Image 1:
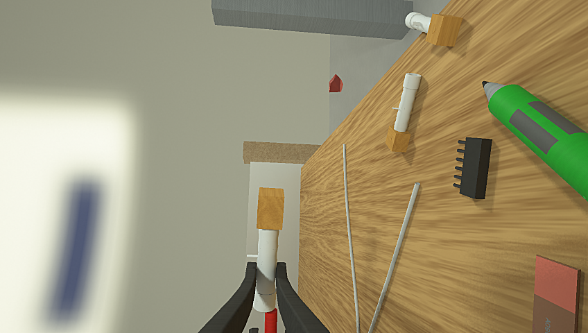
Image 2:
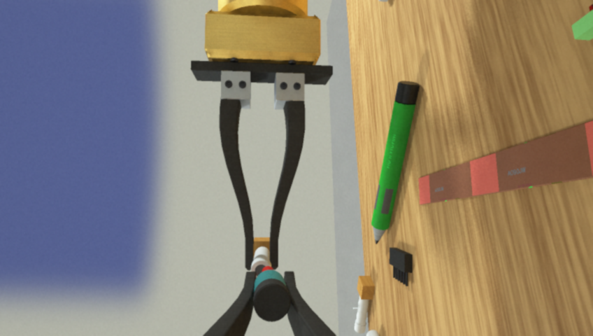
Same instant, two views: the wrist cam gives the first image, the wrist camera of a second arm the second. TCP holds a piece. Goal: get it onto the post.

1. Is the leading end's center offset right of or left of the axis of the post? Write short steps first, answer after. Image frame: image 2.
Leading end at (261, 270), post at (267, 272)
Gap along the axis ≈ 2.3 mm
Pushed straight on, it lands at (261, 271)
Its miss has a component of 6.8 px left
Scale that way ≈ 1.84 px/mm
Offset = 6.8 / 1.84 = 3.7 mm
Answer: left
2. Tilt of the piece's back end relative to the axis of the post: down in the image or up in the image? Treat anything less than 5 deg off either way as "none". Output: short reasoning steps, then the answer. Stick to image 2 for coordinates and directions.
Leading end at (261, 270)
50 mm back along its center line: (262, 251)
If it were straight, that would be at (260, 254)
The difference has a component of 2.2 px up in the image
At about 1.47 px/mm, that's 2.2 / 1.47 = 1.5 mm
Its back end leans asin(1.5 / 50) = 2° that way, so its leading end points down in the image
Answer: none
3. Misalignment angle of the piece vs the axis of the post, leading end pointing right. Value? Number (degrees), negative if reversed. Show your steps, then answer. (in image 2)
Leading end at (261, 270)
50 mm back along its center line: (262, 251)
If it were straight, that would be at (260, 254)
The difference has a component of 2.5 px right
At about 1.45 px/mm, that's 2.5 / 1.45 = 1.7 mm
Its back end leans asin(1.7 / 50) = 2° that way, so its leading end points left
Answer: -2
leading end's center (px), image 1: (264, 306)
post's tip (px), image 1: (271, 310)
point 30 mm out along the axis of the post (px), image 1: (272, 254)
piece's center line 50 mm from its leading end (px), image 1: (270, 212)
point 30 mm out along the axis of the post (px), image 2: (266, 260)
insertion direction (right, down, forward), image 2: [0.10, -0.08, -0.99]
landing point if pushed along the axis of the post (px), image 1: (264, 310)
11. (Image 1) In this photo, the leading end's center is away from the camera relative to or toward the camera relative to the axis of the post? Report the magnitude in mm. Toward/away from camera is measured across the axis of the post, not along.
toward, 0.2 mm
